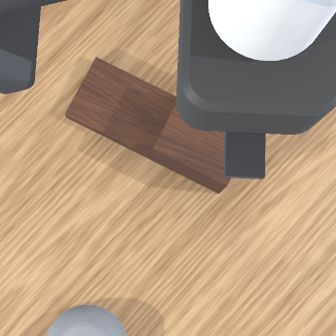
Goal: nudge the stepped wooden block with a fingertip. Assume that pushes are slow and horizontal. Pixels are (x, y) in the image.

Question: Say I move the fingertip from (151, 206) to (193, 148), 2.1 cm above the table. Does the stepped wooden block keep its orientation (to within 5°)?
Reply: No.
